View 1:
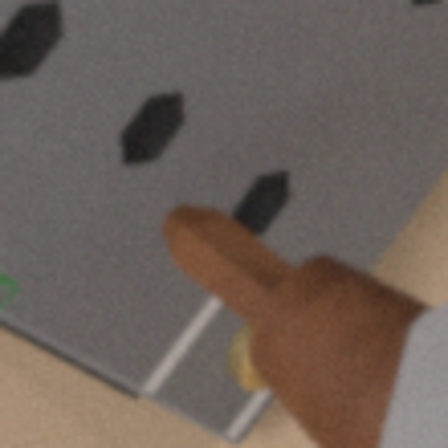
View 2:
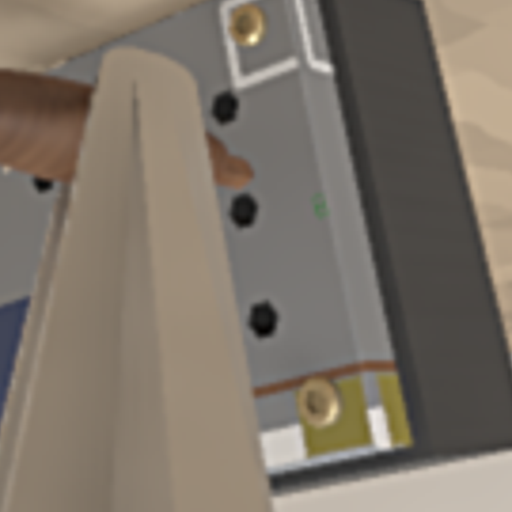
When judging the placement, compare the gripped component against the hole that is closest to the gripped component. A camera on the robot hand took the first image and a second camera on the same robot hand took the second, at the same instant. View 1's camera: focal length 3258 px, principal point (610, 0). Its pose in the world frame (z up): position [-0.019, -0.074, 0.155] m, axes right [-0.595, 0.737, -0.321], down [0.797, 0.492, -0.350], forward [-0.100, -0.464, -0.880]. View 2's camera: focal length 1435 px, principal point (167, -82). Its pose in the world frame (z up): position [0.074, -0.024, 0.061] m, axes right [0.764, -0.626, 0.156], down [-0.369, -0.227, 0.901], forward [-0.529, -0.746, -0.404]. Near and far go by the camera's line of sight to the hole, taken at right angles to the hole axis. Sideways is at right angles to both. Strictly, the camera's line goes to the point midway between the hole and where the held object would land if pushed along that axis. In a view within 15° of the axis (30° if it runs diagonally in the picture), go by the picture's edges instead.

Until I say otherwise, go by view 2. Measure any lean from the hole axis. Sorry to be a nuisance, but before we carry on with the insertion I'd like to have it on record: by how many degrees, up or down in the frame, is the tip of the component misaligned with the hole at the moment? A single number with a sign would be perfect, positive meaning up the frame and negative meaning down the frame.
-3°
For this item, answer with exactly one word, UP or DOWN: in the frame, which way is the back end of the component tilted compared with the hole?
UP
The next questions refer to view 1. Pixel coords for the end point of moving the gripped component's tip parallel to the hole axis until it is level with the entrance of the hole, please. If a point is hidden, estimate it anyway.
(146, 196)
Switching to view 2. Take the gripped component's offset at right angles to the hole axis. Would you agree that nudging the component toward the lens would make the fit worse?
Yes
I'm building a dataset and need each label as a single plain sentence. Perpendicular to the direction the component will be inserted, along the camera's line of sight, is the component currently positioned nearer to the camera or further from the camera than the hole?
It is positioned nearer to the camera.
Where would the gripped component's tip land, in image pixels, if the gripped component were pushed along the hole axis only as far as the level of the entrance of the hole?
(258, 176)
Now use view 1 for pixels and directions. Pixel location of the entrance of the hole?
(152, 128)
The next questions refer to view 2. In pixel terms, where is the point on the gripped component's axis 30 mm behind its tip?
(65, 130)
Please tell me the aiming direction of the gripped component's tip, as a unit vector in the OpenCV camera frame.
[0.62, 0.27, 0.73]
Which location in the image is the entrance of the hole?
(243, 210)
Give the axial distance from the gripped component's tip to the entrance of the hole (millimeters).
2 mm
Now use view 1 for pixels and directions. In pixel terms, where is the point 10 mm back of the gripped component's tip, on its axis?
(326, 339)
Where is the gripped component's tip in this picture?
(174, 218)
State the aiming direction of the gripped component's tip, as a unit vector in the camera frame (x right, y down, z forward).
[-0.74, -0.52, 0.42]
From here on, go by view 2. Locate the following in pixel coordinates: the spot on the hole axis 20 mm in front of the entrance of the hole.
(127, 195)
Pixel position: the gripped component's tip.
(248, 175)
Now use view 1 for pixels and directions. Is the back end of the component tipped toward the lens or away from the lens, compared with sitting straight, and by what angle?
Away from the lens, 3°
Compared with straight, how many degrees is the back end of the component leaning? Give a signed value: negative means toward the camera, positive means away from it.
+3°
